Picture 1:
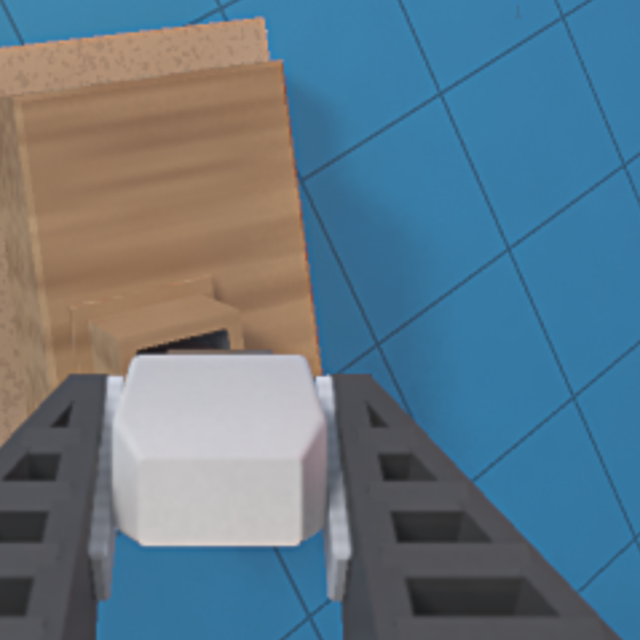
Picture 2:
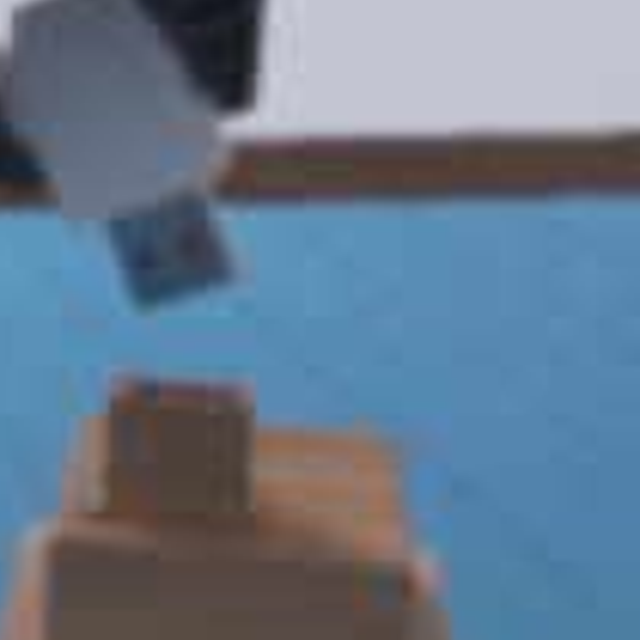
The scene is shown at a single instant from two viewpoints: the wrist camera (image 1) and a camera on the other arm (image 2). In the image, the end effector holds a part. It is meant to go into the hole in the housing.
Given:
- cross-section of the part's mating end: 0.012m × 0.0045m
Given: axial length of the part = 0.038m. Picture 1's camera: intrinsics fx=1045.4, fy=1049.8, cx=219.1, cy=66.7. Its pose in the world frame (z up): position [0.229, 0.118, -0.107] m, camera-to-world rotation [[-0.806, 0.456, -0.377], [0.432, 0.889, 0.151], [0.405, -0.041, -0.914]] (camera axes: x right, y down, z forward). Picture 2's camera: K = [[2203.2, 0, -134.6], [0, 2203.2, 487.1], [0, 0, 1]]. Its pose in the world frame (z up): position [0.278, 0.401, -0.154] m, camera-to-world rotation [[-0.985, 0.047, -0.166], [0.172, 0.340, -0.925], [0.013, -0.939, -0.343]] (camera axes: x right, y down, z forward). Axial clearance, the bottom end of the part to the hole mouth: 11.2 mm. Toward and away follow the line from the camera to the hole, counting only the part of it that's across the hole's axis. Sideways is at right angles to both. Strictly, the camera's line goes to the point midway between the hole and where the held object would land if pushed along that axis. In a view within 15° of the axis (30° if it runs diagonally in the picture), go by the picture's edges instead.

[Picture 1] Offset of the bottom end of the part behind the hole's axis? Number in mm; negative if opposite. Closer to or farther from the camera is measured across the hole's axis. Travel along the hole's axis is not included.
-0.9
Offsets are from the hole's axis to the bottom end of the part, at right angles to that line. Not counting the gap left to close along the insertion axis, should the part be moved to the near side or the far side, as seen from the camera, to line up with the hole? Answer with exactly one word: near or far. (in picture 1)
far
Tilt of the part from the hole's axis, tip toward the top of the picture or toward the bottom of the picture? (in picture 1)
up
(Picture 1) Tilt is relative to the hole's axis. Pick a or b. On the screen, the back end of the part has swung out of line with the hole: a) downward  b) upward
a
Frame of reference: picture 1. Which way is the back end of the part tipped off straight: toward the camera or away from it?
The back end is tipped toward the camera.
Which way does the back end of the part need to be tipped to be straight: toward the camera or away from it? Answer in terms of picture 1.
The back end needs to be tipped away from the camera.
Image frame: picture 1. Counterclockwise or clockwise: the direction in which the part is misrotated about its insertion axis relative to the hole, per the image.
clockwise
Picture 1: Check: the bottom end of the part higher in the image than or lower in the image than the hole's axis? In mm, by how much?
1.0 mm higher
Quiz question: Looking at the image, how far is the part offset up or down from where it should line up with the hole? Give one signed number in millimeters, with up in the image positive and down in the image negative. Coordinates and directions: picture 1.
+1.0 mm
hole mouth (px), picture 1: (184, 359)
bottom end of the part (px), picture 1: (219, 368)
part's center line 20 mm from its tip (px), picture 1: (219, 427)
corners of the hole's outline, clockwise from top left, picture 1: (134, 350), (227, 327), (233, 367), (140, 392)
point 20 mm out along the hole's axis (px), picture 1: (254, 399)
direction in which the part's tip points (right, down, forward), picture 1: [0.00, 0.00, 1.00]
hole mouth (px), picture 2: (182, 390)
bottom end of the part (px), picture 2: (189, 293)
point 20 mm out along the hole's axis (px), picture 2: (193, 220)
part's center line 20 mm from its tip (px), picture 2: (126, 129)
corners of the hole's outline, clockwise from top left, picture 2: (128, 380), (239, 387), (238, 401), (125, 393)
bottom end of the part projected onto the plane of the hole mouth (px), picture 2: (183, 387)
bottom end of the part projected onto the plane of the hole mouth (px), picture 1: (183, 348)
